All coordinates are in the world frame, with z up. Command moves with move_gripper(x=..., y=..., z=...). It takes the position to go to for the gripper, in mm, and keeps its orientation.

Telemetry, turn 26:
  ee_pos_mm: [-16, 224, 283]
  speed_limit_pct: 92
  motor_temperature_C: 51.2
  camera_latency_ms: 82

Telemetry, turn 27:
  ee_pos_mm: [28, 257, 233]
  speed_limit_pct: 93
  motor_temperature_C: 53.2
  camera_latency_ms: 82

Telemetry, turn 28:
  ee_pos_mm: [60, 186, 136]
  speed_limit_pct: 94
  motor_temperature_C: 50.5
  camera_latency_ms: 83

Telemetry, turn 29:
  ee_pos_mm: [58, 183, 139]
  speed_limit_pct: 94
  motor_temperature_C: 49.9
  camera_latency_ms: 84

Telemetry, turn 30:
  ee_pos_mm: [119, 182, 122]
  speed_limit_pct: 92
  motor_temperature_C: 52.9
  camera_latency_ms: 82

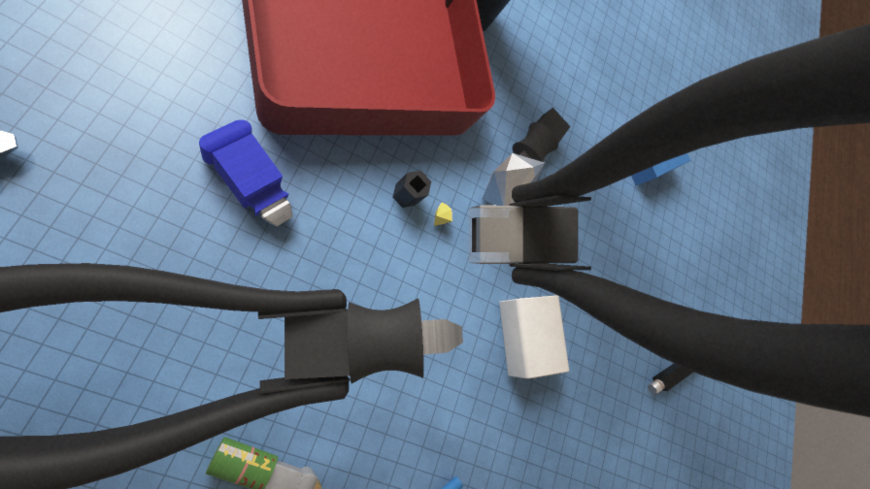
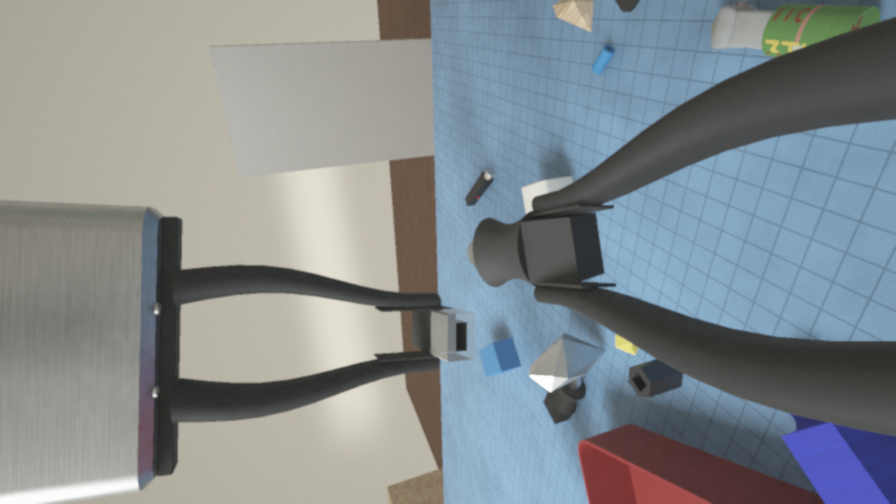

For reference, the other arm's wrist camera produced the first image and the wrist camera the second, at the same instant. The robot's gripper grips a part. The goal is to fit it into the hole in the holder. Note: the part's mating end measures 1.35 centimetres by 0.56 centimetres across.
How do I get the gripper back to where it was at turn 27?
move_gripper(x=28, y=257, z=233)
